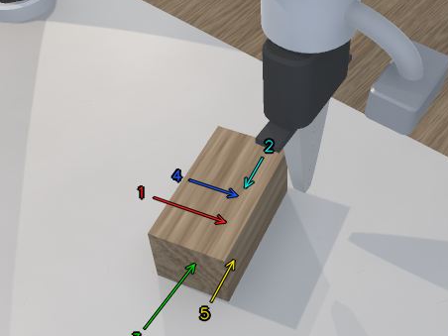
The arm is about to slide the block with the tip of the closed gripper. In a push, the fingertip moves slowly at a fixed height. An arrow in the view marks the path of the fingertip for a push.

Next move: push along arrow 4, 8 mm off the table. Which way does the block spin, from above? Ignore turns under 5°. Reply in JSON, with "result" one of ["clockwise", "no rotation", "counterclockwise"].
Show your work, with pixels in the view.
The push goes from (189, 180) to (236, 195).
In the view, it goes mostly right.
The center of mass is at (223, 210). Projected to the push's height, it's at (224, 225).
The push's line passes above the center of mass.
Pushing right, above the center of mass, turns it clockwise.
Answer: {"result": "clockwise"}
